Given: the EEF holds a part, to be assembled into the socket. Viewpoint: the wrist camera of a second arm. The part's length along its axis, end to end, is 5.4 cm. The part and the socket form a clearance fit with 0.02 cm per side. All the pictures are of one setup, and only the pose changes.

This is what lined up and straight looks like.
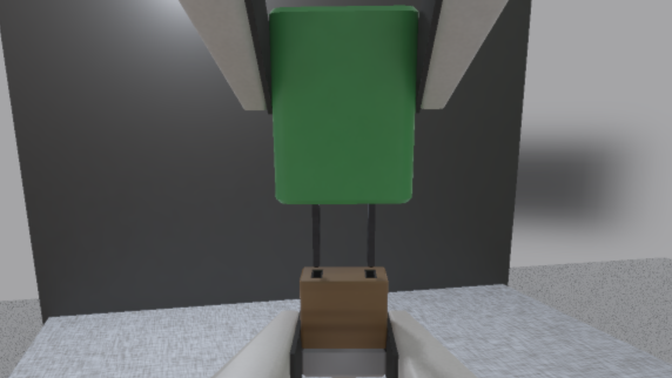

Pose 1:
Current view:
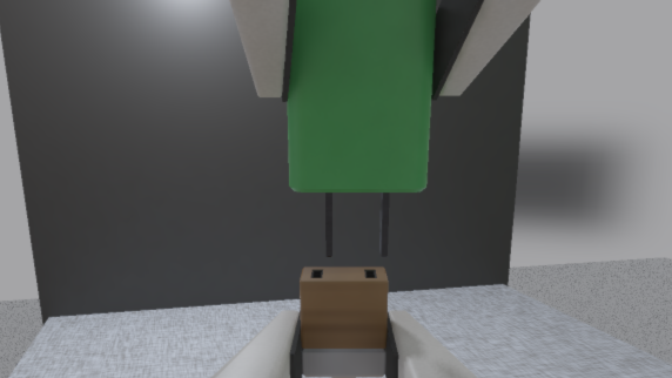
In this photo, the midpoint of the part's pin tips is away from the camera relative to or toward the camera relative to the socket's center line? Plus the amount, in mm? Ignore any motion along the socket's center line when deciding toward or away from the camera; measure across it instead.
Toward, 0.1 mm
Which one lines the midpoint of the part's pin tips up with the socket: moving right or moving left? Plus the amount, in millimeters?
Left, 2.9 mm
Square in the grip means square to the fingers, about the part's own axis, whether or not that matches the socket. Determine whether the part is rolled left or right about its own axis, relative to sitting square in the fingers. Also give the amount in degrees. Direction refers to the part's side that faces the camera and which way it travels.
Left, 10.1°
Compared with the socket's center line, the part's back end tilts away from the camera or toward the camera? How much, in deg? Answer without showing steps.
Toward, 0.4°
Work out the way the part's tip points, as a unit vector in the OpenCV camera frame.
[0.00, 0.94, 0.33]
